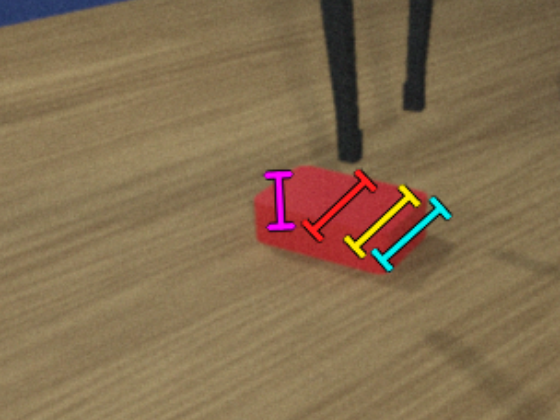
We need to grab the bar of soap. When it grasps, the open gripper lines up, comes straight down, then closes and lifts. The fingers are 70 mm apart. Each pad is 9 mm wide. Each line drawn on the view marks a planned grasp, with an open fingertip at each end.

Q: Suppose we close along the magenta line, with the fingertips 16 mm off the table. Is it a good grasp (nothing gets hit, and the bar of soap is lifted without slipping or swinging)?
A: No
